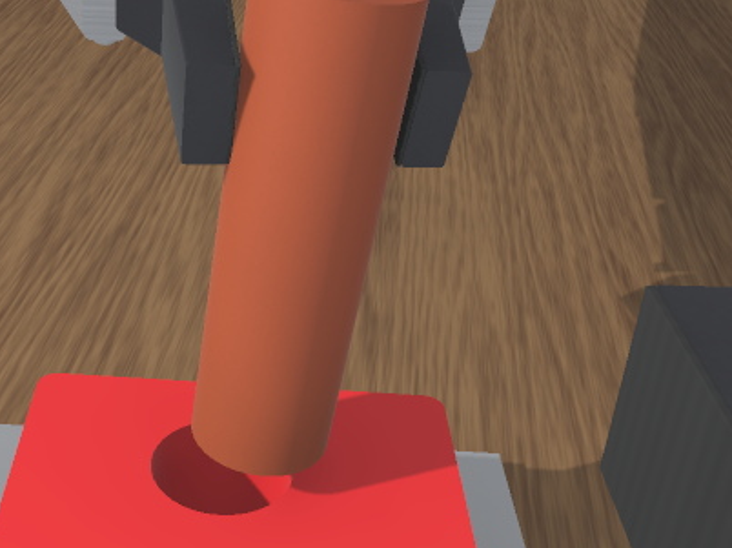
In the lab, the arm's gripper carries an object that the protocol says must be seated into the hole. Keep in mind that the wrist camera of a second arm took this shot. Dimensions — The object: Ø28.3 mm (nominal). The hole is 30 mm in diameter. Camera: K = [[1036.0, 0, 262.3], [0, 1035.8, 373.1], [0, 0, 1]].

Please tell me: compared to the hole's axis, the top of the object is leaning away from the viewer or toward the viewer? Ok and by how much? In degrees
1° away
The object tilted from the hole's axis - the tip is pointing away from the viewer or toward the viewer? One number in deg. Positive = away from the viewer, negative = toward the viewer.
-1
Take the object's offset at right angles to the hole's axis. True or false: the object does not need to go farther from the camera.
True
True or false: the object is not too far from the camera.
False
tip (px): (259, 430)
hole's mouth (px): (222, 465)
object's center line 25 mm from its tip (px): (277, 329)
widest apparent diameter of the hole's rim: 143 px
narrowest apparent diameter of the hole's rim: 93 px
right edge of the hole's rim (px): (293, 470)
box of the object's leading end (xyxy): [191, 390, 327, 476]
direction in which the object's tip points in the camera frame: [-0.14, 0.81, 0.57]
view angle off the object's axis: 52°
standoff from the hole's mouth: 8.7 mm
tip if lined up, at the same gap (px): (224, 433)
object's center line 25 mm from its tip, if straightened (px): (269, 329)
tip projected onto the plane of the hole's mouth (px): (256, 462)
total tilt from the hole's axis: 4°
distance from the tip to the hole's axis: 7.3 mm
